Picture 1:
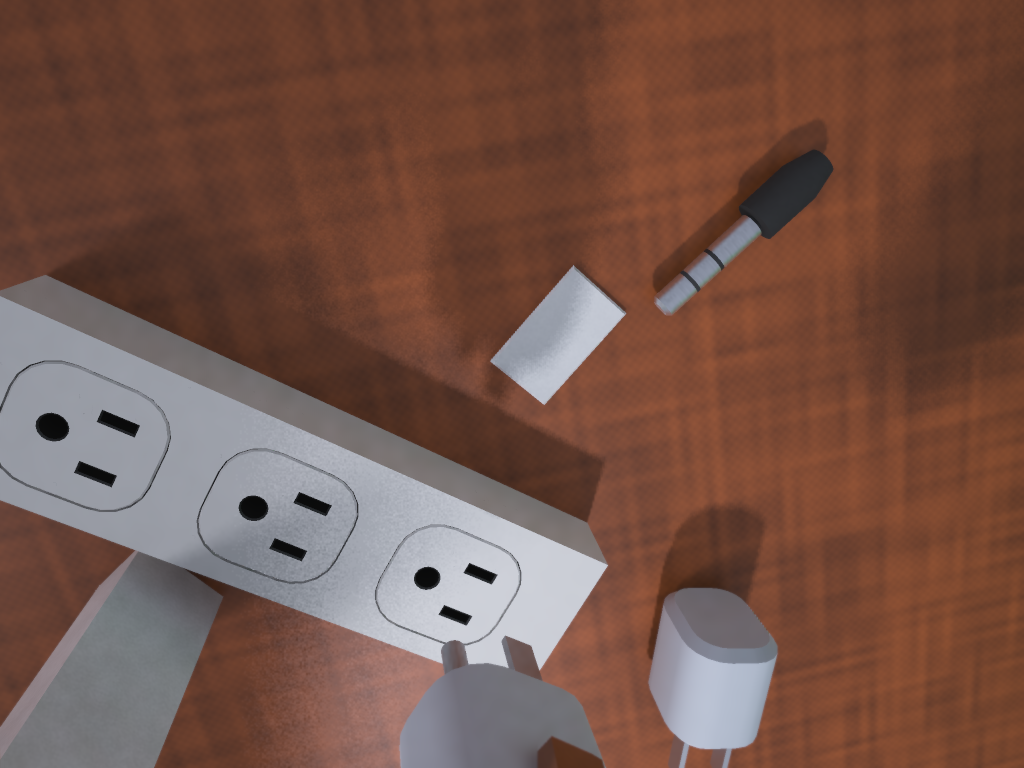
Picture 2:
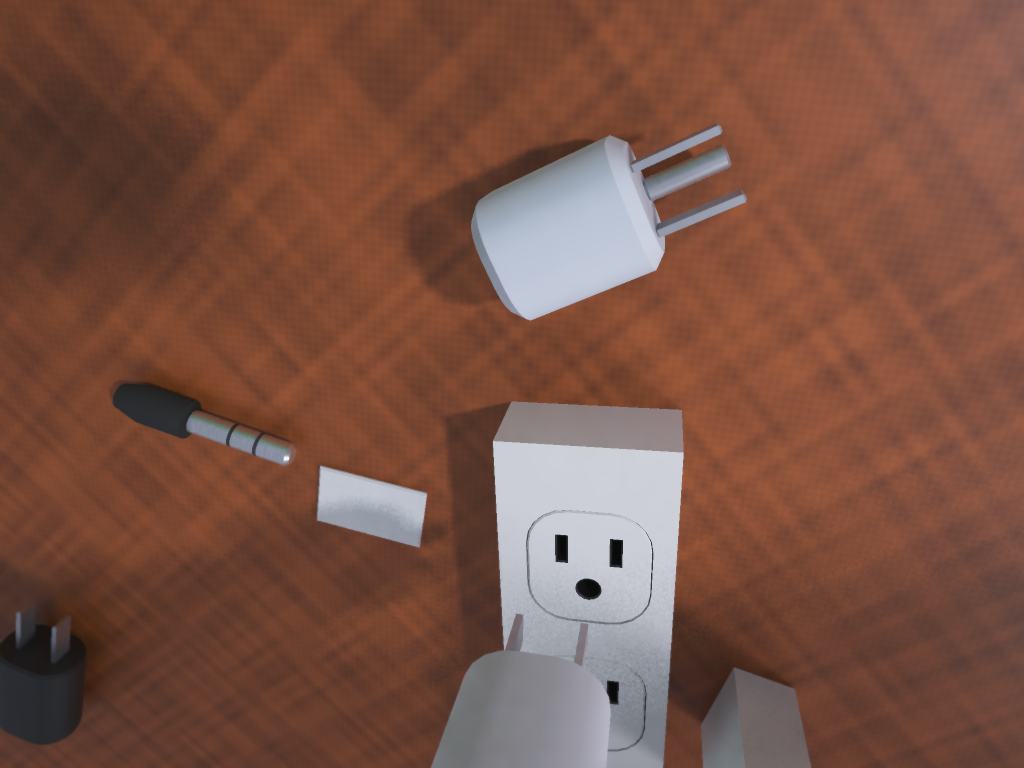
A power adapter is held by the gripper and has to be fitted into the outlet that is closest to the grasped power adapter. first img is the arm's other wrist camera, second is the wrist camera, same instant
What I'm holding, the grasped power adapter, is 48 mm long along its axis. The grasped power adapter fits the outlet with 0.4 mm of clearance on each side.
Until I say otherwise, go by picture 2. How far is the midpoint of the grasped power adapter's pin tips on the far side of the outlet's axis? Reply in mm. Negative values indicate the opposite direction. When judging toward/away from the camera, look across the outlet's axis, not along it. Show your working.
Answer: Picture 2: tip at (550, 651), outlet at (588, 569)
Picture 1: tip at (477, 658), outlet at (449, 587)
Let g be the gap along the axis, d the offset away from picture 2's camera, and s the offset to the right in picture 2
s ≈ -4.8 mm
In picture 2 it looks 17.1 mm out along the axis: 0.62 g + 0.79 d + 0.02 s = 17.1
In picture 1 it looks 14.3 mm out along the axis: 0.56 g - 0.55 d + 0.62 s = 14.3
Solving: g = 29.5 mm, d = -1.4 mm
=> -1.4
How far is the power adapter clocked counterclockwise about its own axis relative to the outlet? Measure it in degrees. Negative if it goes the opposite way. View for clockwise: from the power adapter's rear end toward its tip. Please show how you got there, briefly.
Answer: Across its tip, its midline runs from (515, 646) to (586, 657)
Matched to the outlet, that would run from (515, 647) to (586, 656)
So it's rolled about 2° clockwise
=> -2
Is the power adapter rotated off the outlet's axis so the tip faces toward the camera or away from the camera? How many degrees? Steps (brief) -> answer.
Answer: Tip at (550, 651)
20 mm back along its center line: (533, 730)
If it were straight, that would be at (533, 735)
The difference has a component of 5.0 px toward the camera
At about 4.09 px/mm, that's 5.0 / 4.09 = 1.2 mm
Its rear end leans asin(1.2 / 20) = 3° that way, so its tip points away from the camera
=> 3° away
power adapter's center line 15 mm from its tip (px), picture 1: (490, 714)
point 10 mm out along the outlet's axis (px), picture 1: (451, 612)
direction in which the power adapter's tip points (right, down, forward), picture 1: [-0.20, -0.33, 0.92]
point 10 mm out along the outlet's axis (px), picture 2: (584, 597)
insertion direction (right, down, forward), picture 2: [0.19, -0.39, 0.90]
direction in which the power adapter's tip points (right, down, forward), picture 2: [0.20, -0.34, 0.92]
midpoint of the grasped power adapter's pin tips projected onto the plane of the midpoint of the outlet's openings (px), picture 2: (569, 560)
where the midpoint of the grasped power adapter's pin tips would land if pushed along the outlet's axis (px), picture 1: (465, 575)
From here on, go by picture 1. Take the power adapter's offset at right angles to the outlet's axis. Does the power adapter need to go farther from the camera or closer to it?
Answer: Farther from the camera, by 2.6 mm.
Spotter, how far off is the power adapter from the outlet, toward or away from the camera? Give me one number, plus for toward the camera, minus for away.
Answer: +2.6 mm
